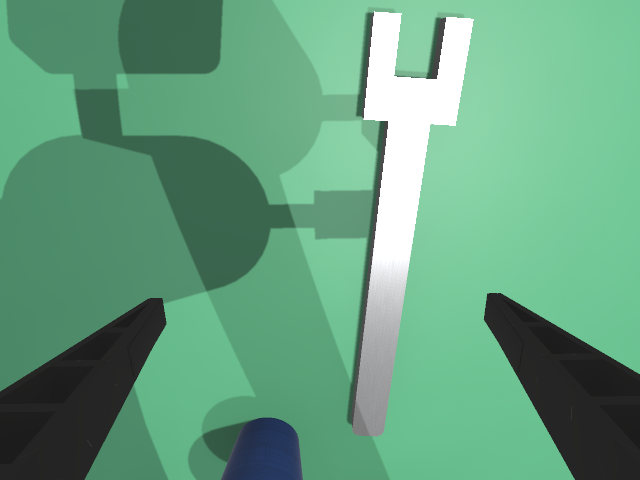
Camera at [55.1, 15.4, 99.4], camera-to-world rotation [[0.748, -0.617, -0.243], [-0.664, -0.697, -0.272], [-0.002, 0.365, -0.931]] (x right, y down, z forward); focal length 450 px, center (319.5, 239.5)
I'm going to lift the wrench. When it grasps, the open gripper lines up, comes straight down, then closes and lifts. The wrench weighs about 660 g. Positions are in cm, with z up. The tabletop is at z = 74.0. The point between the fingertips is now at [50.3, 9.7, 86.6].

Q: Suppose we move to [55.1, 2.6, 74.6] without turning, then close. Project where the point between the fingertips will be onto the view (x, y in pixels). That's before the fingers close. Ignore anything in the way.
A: [464, 237]

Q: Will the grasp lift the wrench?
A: No
